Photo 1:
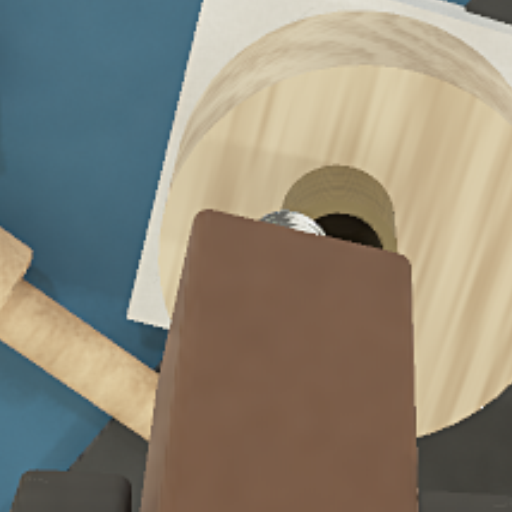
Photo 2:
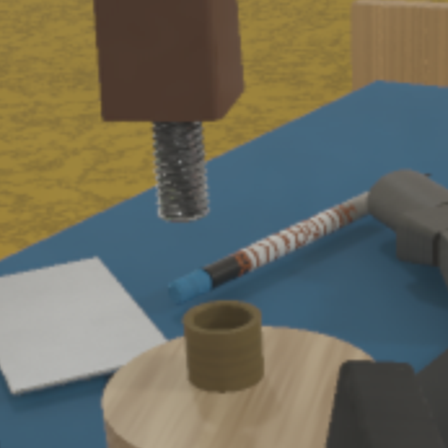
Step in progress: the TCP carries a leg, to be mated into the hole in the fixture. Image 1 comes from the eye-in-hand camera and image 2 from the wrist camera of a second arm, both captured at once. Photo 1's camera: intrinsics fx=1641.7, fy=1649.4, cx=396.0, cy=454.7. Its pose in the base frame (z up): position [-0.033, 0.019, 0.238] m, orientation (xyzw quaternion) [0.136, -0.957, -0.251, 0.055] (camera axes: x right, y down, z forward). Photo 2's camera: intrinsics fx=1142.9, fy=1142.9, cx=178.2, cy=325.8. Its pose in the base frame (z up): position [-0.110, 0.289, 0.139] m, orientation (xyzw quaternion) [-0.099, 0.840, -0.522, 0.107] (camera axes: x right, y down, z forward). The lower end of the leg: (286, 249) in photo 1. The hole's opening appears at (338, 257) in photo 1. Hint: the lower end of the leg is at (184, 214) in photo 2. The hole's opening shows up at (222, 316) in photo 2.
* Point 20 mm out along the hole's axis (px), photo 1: (339, 325)
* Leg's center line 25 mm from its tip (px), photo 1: (280, 346)
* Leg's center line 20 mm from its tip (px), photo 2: (175, 112)
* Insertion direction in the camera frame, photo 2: [0.08, 0.90, 0.43]
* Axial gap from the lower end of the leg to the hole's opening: 18.3 mm
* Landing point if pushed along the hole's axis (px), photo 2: (190, 300)
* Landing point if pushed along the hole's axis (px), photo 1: (289, 192)

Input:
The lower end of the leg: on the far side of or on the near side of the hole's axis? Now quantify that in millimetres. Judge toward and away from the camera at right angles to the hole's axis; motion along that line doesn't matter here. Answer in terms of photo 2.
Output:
8.7 mm to the far side

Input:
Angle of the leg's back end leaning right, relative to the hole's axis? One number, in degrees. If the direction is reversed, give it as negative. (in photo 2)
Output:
0
